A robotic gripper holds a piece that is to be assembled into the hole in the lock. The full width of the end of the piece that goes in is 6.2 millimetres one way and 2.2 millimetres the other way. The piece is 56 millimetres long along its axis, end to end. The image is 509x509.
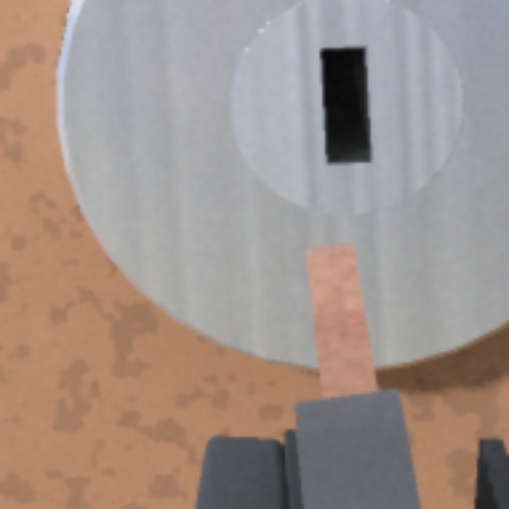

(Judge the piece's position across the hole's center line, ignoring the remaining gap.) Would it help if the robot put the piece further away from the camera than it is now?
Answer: No
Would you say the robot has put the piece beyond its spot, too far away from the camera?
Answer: Yes
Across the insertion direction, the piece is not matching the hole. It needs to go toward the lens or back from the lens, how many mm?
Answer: Toward the lens, 3 mm.
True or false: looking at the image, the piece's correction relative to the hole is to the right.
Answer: True
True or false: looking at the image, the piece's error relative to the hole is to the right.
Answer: False
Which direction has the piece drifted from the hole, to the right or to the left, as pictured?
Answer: It has drifted to the left.
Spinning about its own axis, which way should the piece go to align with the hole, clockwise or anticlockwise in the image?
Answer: It should go clockwise.
